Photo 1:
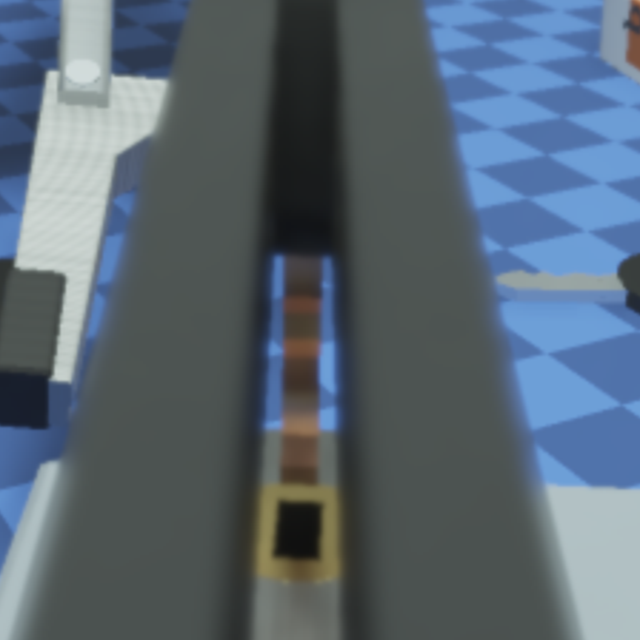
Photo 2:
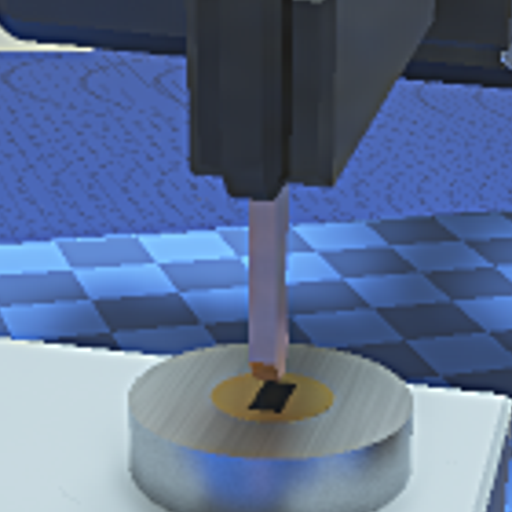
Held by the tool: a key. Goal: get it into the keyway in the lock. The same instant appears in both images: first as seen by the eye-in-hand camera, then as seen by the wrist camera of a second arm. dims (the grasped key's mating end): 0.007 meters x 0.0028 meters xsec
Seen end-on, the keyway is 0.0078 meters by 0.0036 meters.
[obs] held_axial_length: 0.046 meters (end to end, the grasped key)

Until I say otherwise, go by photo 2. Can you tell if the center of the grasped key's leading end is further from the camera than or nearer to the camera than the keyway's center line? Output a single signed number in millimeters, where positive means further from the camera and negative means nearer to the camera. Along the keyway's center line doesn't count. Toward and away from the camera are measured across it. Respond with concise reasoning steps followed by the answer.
Photo 2: leading end at [269, 376], keyway at [273, 396]
Photo 1: leading end at [299, 477], keyway at [298, 529]
Let g be the gap along the axis, d the offset away from photo 2's camera, and s the offset to the right in photo 2
s ≈ -0.4 mm
In photo 2 it looks 2.1 mm out along the axis: 0.91 g + 0.41 d = 2.1
In photo 1 it looks 3.7 mm out along the axis: 0.84 g - 0.53 d - 0.11 s = 3.7
Solving: g = 3.2 mm, d = -1.9 mm
Answer: -1.9

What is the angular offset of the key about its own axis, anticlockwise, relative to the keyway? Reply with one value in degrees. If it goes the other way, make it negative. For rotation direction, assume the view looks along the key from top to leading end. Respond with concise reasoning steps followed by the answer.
Across its leading end, its midline runs from [256, 375] to [282, 377]
Matched to the keyway, that would run from [256, 374] to [282, 377]
So it's rolled about 2° anticlockwise
Answer: 2

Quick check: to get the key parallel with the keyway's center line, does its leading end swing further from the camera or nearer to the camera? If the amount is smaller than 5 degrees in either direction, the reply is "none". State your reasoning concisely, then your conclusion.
Leading end at [269, 376]
30 mm back along its center line: [269, 88]
If it were straight, that would be at [269, 88]
The difference has a component of 0.0 px further from the camera
At about 2.56 px/mm, that's 0.0 / 2.56 = 0.0 mm
Its top leans asin(0.0 / 30) = 0° that way
Answer: none
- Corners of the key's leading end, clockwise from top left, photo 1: [281, 469], [317, 471], [318, 486], [280, 485]
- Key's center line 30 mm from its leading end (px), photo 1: [305, 96]
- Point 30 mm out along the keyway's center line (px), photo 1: [304, 148]
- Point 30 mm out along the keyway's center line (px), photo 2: [273, 116]
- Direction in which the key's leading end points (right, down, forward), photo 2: [-0.09, 0.88, 0.47]
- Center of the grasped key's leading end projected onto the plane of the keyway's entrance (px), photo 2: [269, 403]
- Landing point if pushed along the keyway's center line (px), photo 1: [298, 515]
